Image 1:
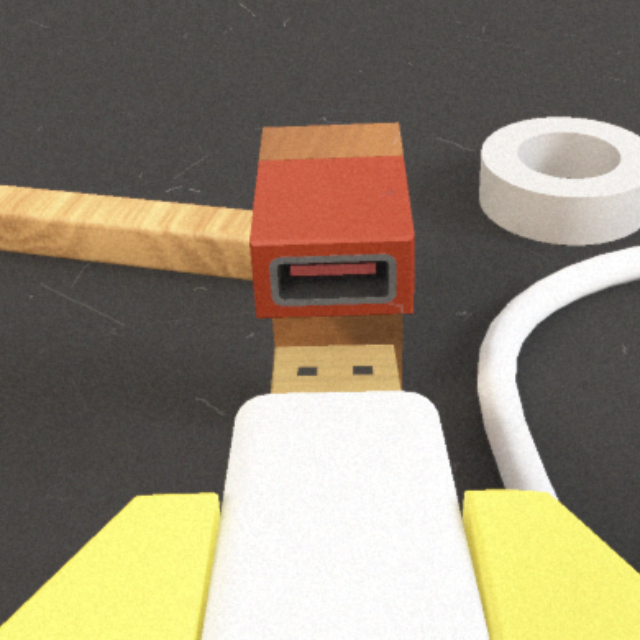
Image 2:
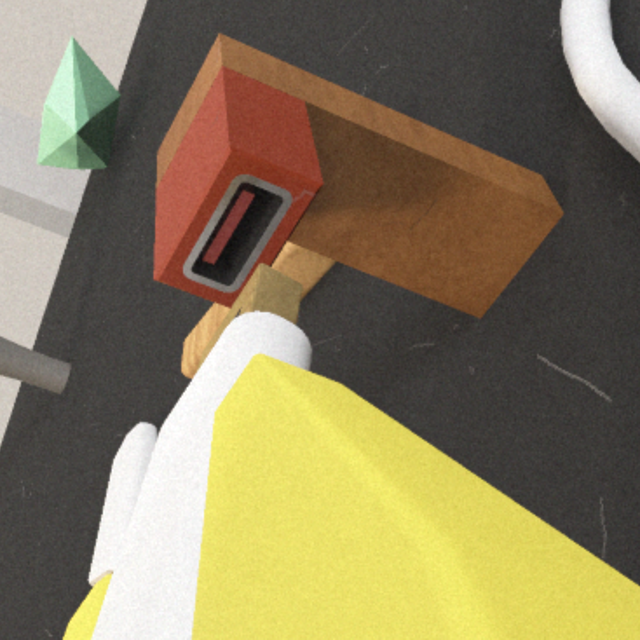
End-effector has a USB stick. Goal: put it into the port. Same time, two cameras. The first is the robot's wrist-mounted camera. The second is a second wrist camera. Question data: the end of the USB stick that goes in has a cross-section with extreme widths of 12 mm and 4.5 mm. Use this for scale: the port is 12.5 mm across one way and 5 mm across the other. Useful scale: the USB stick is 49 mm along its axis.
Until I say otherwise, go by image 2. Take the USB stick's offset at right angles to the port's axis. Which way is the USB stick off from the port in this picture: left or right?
right

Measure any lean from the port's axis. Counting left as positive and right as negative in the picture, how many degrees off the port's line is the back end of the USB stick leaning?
10°

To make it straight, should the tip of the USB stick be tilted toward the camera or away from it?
The tip should be tilted 7° toward the camera.

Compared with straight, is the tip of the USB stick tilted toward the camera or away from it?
The tip is tilted 7° away from the camera.

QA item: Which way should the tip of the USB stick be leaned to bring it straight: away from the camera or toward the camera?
The tip should be leaned 7° toward the camera.
